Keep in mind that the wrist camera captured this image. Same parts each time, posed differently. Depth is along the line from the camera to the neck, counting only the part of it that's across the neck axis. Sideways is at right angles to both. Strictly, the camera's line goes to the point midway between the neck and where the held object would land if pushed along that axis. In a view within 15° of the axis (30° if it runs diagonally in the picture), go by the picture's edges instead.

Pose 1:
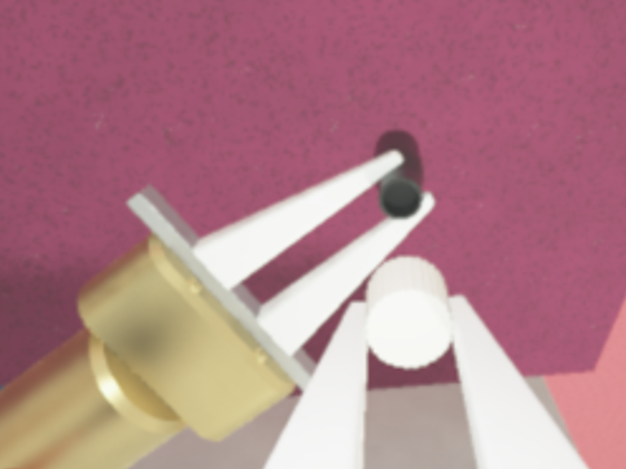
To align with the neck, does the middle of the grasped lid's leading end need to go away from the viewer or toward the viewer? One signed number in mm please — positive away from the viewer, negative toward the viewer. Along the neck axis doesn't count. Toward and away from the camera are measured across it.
-10.0

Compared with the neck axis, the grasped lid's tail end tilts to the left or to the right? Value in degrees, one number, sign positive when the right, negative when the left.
0
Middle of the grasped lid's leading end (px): (406, 292)
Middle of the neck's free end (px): (400, 199)
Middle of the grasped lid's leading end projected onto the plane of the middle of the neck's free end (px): (401, 228)
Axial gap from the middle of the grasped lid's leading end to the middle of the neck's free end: 44.1 mm

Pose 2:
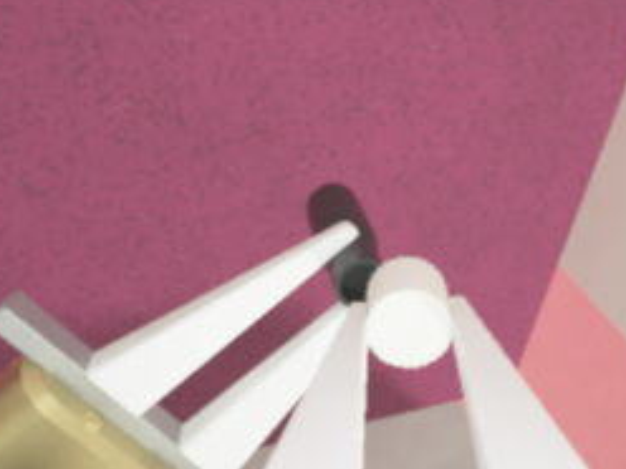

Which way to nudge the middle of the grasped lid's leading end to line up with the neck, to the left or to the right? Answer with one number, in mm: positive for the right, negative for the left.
-9.7

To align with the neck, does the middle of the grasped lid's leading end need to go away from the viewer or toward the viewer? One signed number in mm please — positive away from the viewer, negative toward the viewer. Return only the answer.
-4.9

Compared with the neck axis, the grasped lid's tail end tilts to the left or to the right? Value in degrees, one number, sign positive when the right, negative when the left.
-11
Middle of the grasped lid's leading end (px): (406, 292)
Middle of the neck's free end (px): (362, 285)
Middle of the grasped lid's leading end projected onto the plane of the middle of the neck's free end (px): (402, 284)
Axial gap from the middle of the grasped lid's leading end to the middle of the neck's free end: 4.7 mm

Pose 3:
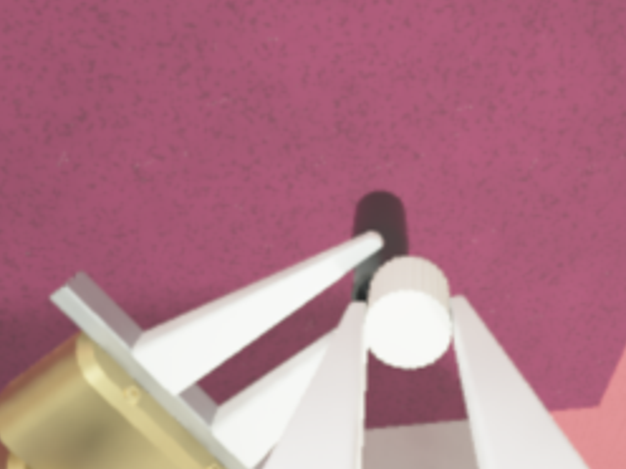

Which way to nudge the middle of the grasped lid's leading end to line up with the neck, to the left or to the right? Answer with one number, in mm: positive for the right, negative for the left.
-8.1

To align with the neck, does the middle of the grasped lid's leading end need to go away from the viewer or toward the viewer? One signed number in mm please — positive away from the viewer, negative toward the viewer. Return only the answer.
3.5

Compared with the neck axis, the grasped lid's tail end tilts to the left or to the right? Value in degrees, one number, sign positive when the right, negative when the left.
-3
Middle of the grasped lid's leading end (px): (409, 292)
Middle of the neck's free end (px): (378, 296)
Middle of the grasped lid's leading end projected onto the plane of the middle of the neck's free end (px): (408, 283)
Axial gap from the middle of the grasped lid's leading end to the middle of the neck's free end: 4.8 mm

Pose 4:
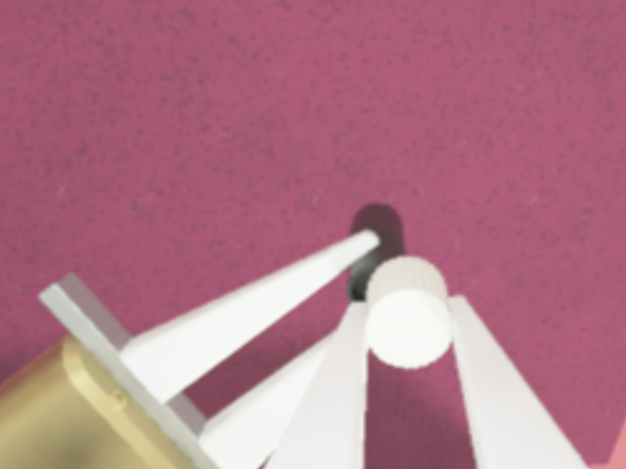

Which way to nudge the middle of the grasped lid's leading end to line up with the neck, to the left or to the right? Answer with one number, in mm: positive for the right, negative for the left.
-8.4

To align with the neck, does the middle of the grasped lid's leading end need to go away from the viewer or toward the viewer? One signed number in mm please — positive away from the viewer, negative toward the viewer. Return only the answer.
0.5

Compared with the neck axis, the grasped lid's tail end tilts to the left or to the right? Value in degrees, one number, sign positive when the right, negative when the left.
0
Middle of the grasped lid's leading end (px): (406, 292)
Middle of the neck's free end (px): (374, 292)
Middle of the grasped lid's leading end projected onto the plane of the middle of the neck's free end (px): (406, 289)
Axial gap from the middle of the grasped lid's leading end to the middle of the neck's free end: 2.0 mm

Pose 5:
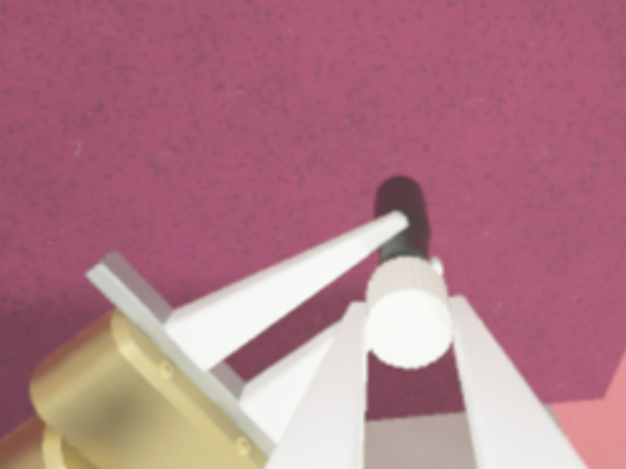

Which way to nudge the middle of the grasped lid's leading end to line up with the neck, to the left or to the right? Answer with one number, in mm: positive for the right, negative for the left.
0.0

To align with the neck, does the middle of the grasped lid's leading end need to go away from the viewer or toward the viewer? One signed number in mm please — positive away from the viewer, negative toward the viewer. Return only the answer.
0.0

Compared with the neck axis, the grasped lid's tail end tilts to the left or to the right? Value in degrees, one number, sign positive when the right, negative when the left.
0
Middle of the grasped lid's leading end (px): (406, 292)
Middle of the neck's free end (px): (405, 273)
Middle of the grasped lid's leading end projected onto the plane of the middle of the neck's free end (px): (405, 273)
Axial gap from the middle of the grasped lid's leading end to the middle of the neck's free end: 11.3 mm

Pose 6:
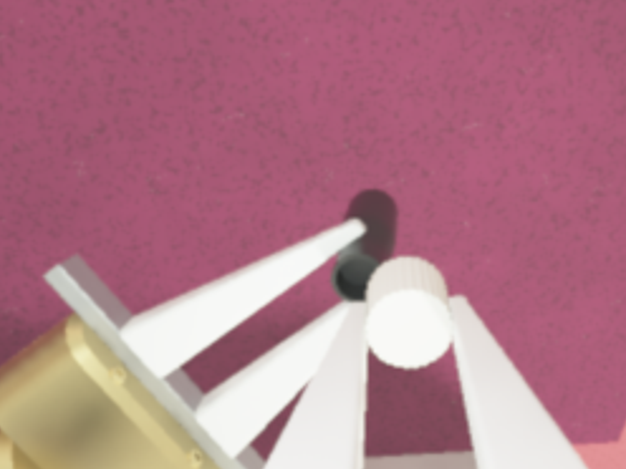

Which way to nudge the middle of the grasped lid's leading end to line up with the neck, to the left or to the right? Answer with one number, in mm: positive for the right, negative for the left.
-13.3

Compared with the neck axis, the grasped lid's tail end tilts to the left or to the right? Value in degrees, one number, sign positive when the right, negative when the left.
3
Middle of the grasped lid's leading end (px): (406, 292)
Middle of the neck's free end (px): (357, 279)
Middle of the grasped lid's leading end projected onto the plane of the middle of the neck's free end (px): (407, 280)
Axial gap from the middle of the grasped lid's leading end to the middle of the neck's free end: 7.7 mm

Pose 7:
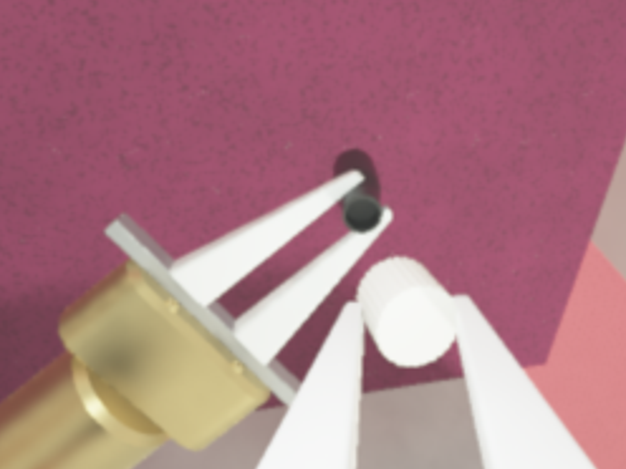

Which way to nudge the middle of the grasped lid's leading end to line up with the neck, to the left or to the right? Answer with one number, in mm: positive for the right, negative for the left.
-4.5

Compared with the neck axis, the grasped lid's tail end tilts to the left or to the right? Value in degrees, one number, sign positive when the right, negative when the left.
11
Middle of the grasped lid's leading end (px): (394, 294)
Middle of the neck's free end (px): (362, 215)
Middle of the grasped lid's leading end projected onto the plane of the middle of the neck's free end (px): (375, 212)

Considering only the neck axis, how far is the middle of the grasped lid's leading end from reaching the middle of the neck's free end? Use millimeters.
Can't tell exactly from this far: probably 48 to 71 mm. A closer look would settle it.

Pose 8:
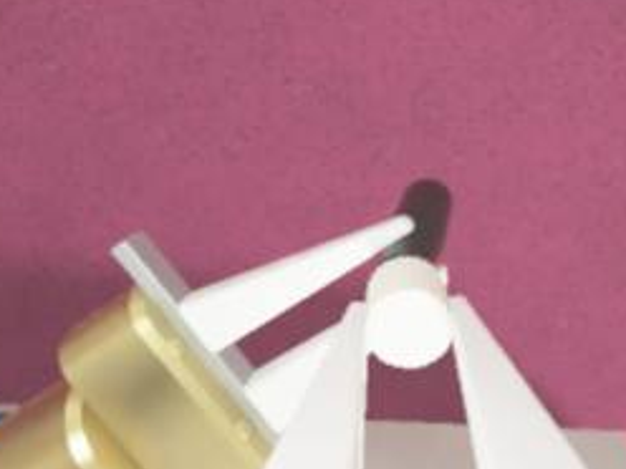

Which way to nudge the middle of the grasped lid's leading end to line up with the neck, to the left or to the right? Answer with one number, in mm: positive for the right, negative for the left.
-2.2

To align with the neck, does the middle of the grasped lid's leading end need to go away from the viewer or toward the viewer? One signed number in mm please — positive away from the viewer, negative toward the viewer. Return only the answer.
0.7

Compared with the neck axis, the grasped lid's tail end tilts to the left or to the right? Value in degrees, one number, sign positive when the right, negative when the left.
10
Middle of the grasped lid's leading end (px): (406, 292)
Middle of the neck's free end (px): (402, 278)
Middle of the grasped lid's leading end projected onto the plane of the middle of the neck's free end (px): (410, 278)
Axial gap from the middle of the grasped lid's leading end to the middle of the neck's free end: 7.9 mm
